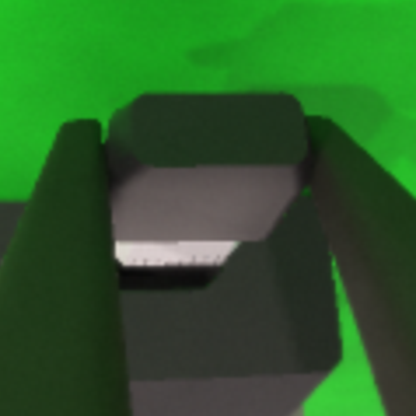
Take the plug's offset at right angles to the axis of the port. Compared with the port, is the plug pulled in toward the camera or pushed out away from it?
Pulled in
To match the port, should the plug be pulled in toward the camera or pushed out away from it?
Pushed out
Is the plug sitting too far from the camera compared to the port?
No
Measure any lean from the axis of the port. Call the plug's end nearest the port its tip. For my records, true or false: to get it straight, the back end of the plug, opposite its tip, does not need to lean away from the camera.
False
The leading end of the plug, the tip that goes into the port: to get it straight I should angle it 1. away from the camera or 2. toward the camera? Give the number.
2
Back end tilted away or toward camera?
toward
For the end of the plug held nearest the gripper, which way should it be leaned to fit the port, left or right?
left
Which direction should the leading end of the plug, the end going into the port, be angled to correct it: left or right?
right
